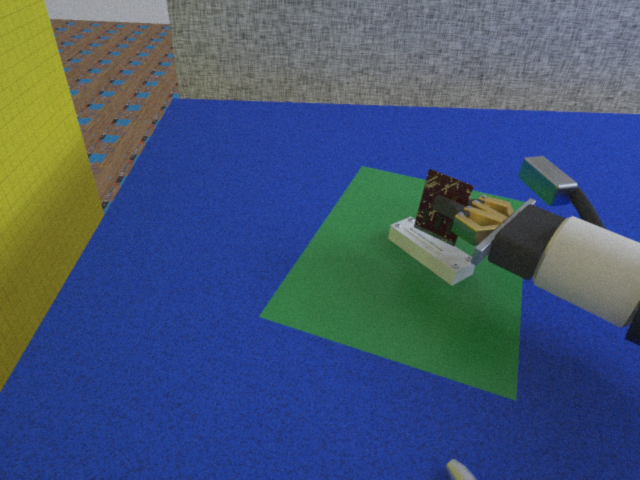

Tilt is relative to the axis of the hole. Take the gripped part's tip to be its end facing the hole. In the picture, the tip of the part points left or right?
left

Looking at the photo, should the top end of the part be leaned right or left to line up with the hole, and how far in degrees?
Left, 2°

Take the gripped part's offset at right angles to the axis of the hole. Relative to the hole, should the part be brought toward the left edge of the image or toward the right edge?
It should be brought toward the left edge.

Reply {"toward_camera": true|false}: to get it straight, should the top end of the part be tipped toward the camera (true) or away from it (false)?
{"toward_camera": true}

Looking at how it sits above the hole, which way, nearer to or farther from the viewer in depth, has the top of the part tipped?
Away from the viewer

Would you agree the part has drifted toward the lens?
Yes

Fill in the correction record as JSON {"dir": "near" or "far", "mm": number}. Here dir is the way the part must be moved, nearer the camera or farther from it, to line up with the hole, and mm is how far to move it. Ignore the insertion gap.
{"dir": "far", "mm": 5.6}

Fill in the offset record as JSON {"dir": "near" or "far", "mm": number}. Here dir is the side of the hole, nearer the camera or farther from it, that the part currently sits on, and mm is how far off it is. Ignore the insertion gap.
{"dir": "near", "mm": 5.6}

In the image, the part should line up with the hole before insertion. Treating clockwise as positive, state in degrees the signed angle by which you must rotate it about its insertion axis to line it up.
+11°

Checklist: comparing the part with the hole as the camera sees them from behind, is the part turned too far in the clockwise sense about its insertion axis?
No
